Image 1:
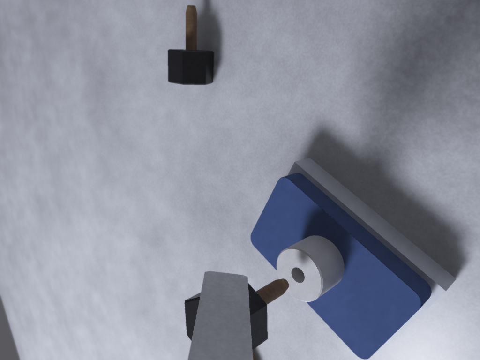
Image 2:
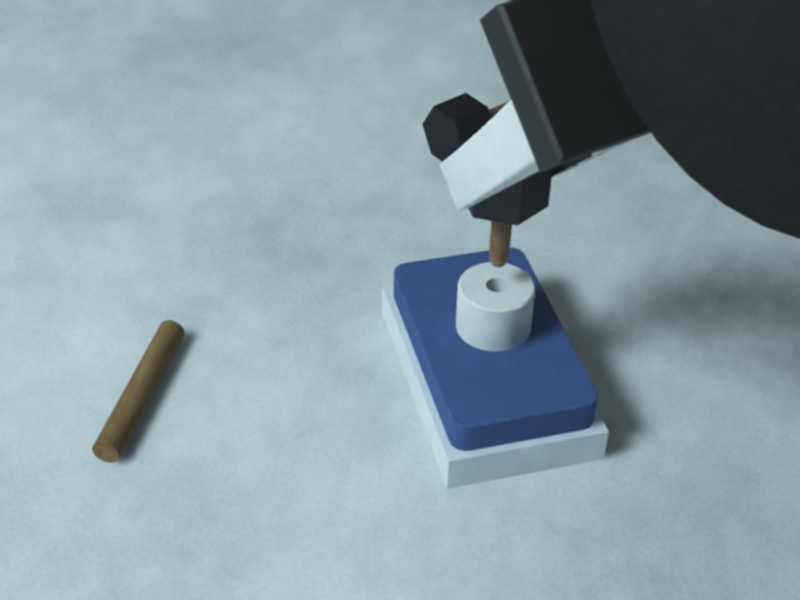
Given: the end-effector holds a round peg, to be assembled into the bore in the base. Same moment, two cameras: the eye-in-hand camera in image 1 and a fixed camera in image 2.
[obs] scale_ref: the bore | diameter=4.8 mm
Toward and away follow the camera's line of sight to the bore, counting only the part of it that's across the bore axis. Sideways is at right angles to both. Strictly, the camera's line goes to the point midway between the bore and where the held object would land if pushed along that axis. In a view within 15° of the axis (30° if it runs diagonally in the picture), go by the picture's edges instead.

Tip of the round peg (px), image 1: (284,283)
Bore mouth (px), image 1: (297,275)
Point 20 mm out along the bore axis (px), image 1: (251,303)
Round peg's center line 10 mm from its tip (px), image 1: (261,298)
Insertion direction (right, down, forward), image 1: [0.70, -0.20, 0.69]
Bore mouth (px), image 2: (496,285)
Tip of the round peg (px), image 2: (498,262)
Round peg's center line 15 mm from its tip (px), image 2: (503,206)
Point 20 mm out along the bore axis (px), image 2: (502,211)
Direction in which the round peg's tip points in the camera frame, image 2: [-0.02, 0.75, 0.66]
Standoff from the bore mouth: 0.0063 m
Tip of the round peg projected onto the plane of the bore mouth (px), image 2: (496,285)
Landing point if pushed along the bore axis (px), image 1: (297,275)

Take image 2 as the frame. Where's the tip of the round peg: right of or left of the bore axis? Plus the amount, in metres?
Left, 0.0001 m

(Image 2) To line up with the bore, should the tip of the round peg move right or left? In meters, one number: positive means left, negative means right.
-0.0001
